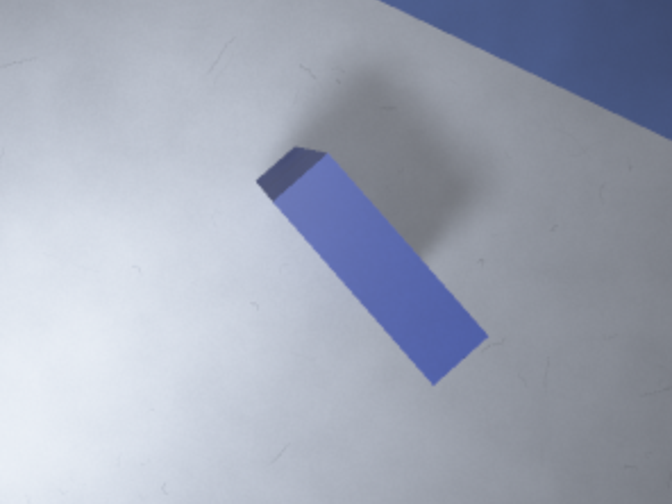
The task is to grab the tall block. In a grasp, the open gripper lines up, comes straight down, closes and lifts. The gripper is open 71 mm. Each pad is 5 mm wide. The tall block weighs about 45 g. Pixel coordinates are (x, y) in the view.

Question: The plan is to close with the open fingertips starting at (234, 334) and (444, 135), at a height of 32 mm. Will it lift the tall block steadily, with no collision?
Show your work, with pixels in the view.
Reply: Way in: clear.
The fingers overlap it by 36 mm from their tips.
Width at the pads: 14 mm
Once gripped, the pads press on it head-on.
Weight: about 45 g
Center of mass: (352, 245), 4 mm horizontally from the middle of where it's gripped
The pads can hold that.
Answer: Yes
